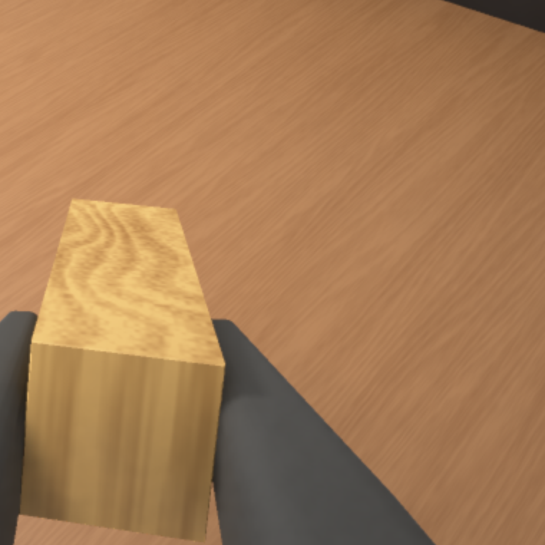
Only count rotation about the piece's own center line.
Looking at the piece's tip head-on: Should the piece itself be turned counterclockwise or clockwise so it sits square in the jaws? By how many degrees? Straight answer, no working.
Clockwise, 5 degrees
